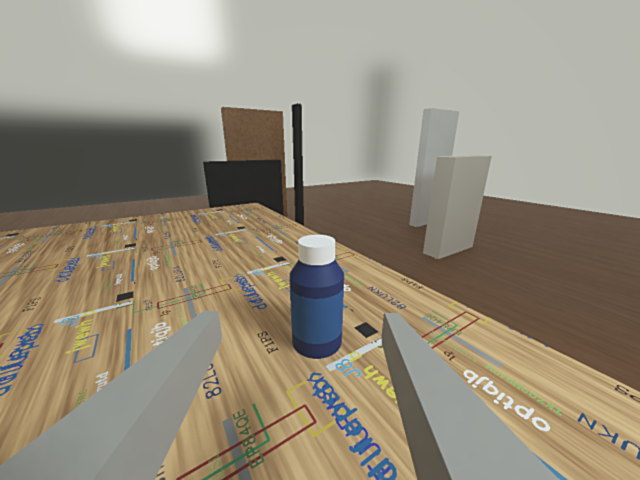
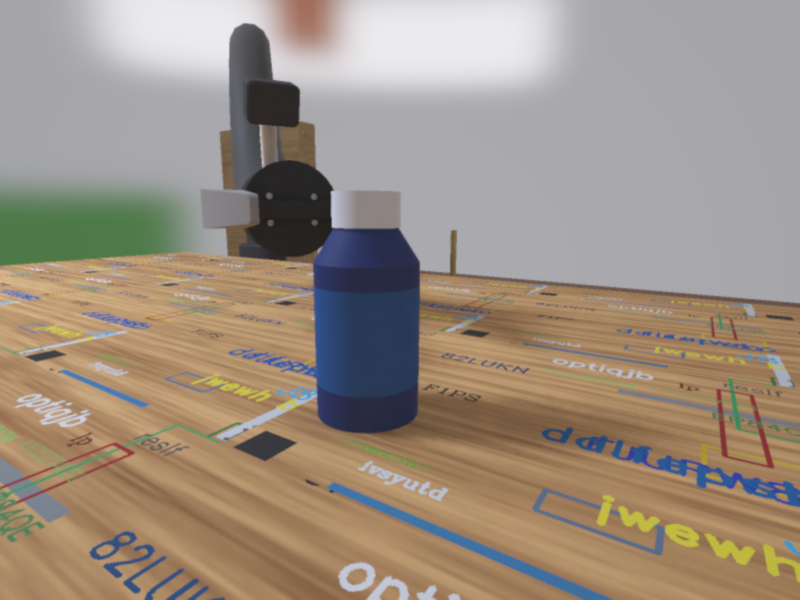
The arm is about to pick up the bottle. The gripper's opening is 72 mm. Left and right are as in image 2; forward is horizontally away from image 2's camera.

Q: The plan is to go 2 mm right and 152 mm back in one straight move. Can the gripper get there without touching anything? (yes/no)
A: no
